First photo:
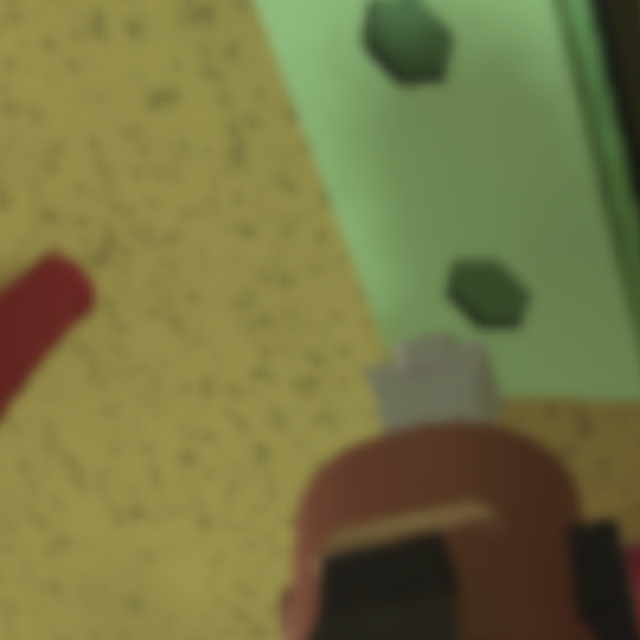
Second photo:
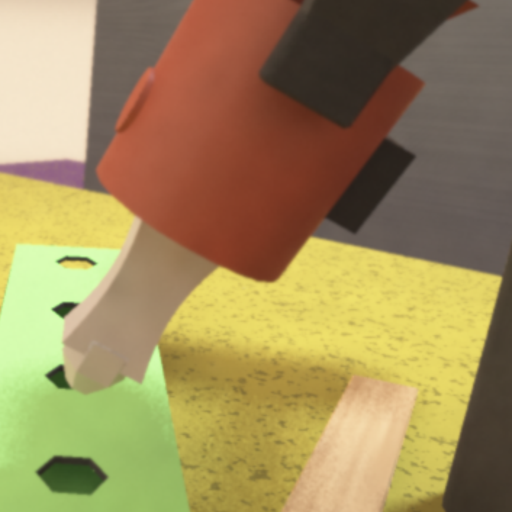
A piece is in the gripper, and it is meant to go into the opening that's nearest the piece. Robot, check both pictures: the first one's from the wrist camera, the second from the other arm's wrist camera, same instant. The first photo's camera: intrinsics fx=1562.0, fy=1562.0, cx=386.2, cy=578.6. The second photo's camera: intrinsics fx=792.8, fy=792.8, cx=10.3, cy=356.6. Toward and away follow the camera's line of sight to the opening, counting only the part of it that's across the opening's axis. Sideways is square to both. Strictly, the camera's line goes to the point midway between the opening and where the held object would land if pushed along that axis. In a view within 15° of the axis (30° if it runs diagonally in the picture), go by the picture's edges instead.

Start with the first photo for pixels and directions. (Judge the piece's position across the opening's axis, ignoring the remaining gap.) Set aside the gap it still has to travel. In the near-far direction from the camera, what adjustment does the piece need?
Move it farther from the camera.

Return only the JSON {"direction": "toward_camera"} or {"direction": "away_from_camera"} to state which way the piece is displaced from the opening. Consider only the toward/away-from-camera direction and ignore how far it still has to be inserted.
{"direction": "toward_camera"}

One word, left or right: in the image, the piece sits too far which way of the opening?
left

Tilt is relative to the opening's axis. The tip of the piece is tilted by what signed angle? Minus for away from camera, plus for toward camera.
-16°

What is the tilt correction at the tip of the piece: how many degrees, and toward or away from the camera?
16° toward the camera

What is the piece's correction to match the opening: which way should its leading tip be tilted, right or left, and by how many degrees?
Right, 20 degrees
